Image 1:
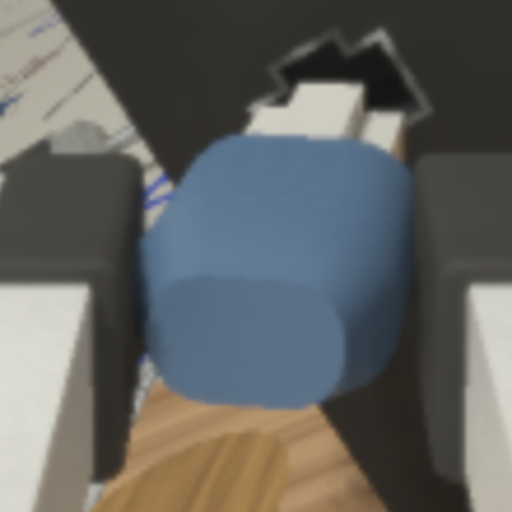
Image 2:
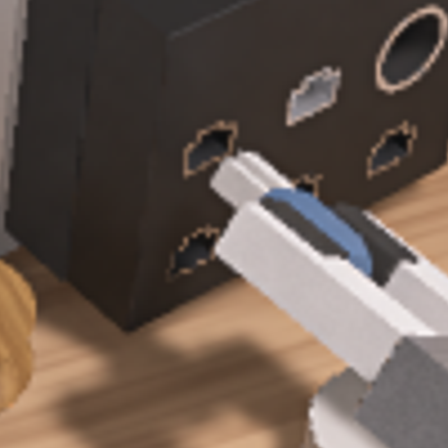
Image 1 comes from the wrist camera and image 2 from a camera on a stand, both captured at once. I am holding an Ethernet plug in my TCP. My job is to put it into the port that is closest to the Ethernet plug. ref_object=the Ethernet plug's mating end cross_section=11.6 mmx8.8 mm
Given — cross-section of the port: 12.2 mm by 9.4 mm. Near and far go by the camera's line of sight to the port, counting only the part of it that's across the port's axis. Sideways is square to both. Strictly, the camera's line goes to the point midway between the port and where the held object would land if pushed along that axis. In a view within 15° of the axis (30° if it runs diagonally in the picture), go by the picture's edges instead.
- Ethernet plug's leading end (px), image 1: [331, 148]
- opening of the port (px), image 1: [340, 109]
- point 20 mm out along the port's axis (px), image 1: [338, 192]
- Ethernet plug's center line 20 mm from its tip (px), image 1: [292, 236]
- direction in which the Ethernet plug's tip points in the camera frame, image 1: [0.17, -0.18, 0.97]
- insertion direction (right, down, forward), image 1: [0.04, -0.20, 0.98]
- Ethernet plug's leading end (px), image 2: [235, 174]
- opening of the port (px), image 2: [209, 149]
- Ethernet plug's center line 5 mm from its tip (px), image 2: [249, 187]
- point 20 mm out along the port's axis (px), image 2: [274, 203]
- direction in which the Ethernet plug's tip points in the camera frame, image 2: [-0.58, -0.49, 0.65]
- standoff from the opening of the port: 9 mm
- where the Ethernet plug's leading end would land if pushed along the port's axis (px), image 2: [206, 151]
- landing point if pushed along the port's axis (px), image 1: [333, 114]
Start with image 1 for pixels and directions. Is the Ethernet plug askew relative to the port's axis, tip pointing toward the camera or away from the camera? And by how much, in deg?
away, 1.0 degrees
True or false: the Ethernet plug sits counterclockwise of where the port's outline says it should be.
False.
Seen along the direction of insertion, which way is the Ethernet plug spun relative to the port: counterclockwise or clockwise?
It's spun clockwise.
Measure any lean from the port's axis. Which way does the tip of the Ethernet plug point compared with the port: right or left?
Right
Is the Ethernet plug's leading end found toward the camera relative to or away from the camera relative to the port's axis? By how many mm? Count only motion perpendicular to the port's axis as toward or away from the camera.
0 mm
